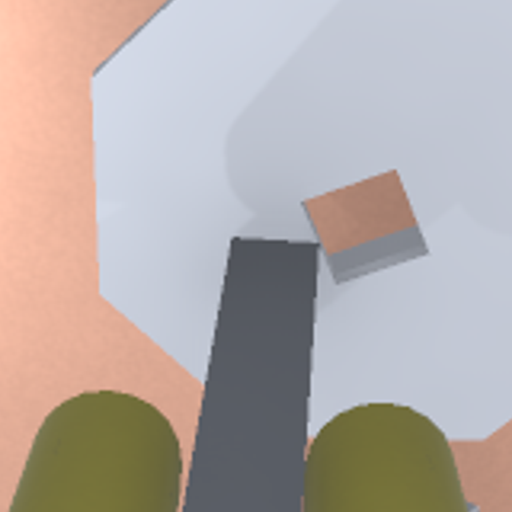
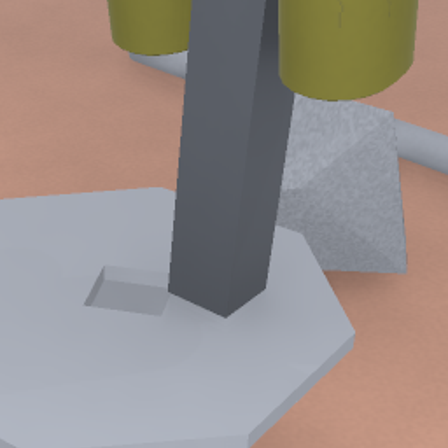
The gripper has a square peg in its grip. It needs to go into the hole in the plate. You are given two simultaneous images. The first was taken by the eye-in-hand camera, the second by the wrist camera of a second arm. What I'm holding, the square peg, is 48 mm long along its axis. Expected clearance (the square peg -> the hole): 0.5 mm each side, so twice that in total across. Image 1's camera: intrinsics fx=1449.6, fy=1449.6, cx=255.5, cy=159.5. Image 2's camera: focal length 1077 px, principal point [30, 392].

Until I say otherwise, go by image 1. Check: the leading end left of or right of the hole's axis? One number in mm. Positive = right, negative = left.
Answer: -7.6

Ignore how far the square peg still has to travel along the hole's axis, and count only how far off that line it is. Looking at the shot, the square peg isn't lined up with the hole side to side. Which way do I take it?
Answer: Right

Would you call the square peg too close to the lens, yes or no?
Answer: No

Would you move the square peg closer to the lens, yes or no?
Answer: Yes

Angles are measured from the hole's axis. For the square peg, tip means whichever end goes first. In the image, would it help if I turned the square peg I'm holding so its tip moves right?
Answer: No

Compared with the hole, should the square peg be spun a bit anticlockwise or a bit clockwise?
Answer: anticlockwise
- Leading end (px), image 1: [273, 278]
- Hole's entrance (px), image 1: [365, 228]
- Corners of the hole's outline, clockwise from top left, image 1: [300, 202], [396, 168], [429, 253], [336, 285]
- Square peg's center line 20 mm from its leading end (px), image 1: [256, 419]
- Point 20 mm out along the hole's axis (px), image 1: [376, 358]
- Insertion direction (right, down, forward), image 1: [0.03, -0.41, 0.91]
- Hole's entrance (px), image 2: [131, 289]
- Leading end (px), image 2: [216, 290]
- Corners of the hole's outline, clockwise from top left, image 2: [104, 264], [178, 274], [161, 316], [83, 305]
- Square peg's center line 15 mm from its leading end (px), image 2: [232, 156]
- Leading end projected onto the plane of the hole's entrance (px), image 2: [216, 293]
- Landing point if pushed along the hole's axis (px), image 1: [273, 276]
